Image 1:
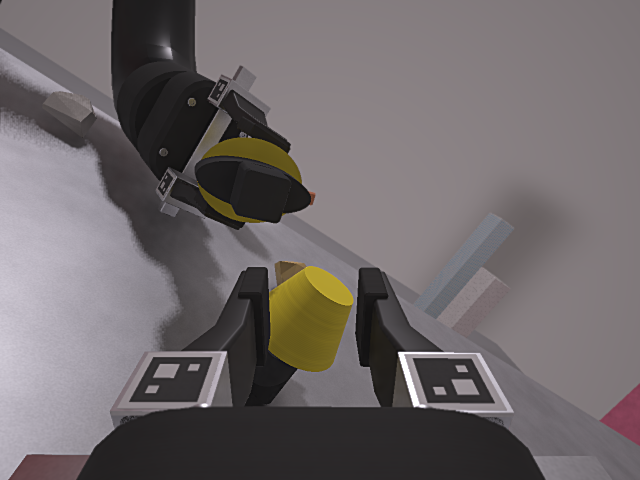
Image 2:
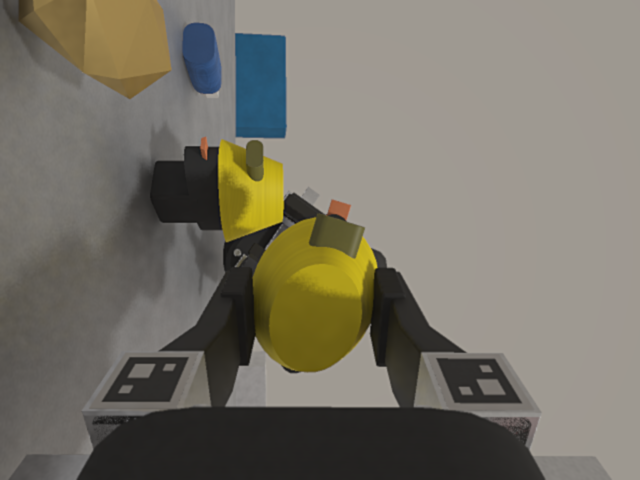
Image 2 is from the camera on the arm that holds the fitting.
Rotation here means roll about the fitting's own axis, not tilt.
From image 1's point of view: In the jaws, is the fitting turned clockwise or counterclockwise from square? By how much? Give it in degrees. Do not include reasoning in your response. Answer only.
counterclockwise, 16 degrees
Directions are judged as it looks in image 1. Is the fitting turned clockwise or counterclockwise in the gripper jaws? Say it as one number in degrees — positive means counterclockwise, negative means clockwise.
16
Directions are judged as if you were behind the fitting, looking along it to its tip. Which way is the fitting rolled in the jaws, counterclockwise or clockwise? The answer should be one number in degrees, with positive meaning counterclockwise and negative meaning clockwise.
-16
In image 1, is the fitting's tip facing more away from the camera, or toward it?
toward
